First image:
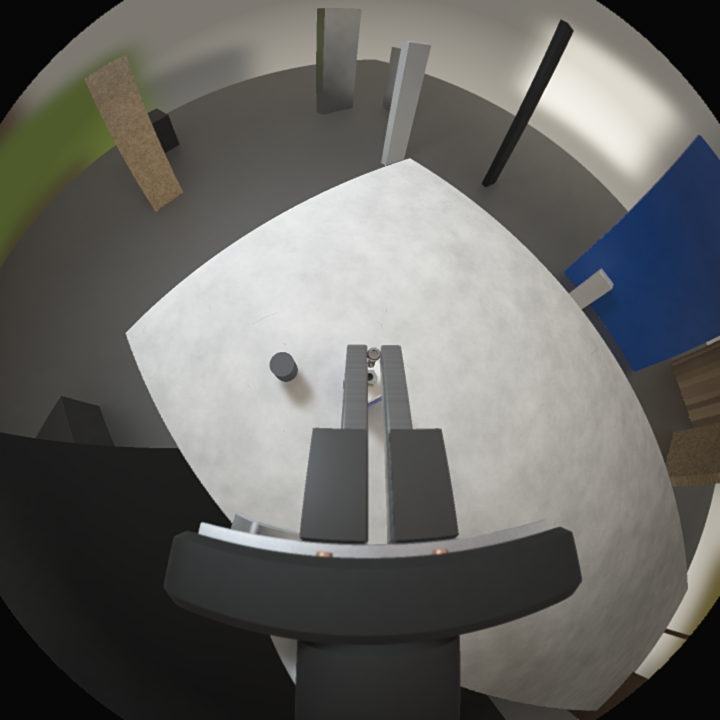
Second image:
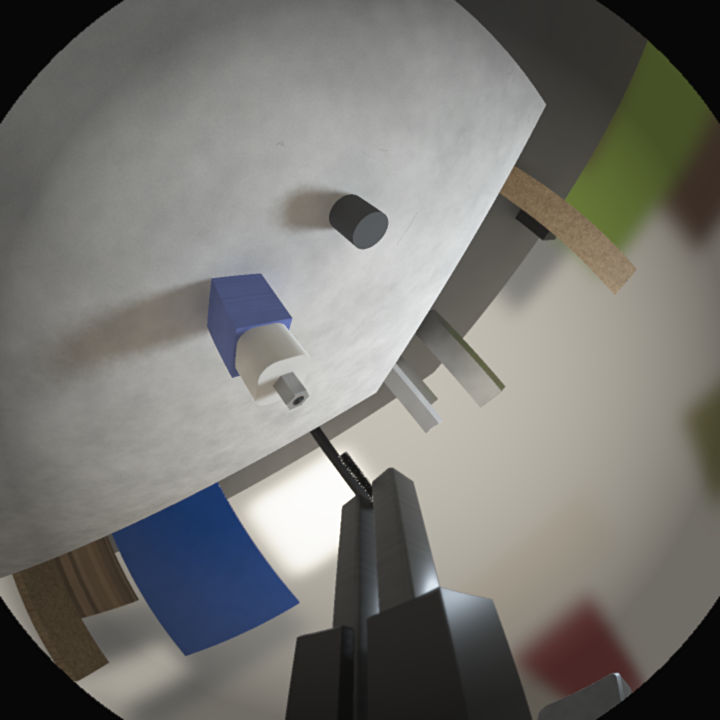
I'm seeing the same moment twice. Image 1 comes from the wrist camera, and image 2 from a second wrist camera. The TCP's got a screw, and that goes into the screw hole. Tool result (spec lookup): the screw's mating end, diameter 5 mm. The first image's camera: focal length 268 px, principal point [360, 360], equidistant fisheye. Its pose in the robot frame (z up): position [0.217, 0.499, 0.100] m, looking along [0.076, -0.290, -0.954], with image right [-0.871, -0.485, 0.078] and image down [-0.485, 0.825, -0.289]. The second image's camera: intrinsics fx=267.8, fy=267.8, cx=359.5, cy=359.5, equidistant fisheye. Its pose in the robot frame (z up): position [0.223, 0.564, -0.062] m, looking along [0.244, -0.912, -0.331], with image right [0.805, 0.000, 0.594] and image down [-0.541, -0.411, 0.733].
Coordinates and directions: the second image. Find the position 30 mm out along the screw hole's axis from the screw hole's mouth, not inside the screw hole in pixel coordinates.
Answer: [337, 451]
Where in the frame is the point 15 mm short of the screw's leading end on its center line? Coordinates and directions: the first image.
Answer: [372, 359]
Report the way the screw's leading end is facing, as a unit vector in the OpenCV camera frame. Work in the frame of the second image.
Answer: [-0.61, -0.70, 0.38]
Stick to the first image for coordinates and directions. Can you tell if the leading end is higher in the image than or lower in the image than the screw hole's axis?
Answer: Higher
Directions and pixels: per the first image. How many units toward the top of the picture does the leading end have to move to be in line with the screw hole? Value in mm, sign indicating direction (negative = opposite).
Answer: -2.2
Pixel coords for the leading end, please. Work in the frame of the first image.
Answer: [370, 364]
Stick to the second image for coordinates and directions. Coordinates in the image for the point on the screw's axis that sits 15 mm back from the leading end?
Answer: [363, 481]
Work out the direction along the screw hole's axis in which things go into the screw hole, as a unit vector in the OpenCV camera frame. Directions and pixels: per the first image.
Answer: [0.00, 0.25, 0.97]
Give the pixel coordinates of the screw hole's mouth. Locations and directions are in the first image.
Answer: [369, 376]
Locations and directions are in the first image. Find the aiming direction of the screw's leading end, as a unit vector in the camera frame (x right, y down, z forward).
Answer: [-0.03, 0.25, 0.97]
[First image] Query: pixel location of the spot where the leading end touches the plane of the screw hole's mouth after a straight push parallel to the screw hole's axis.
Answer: [369, 374]
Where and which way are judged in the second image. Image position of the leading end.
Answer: [342, 454]
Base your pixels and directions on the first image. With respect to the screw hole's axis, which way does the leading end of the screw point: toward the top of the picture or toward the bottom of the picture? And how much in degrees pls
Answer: 0 degrees
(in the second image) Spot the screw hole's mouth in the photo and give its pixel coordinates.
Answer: [298, 400]
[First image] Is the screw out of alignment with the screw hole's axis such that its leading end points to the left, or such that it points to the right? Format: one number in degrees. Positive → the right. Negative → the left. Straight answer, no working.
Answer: -2
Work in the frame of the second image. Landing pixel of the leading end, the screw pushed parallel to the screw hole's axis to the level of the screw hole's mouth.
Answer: [301, 400]
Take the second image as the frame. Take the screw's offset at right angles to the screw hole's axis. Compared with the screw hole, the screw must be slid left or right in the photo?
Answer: Left
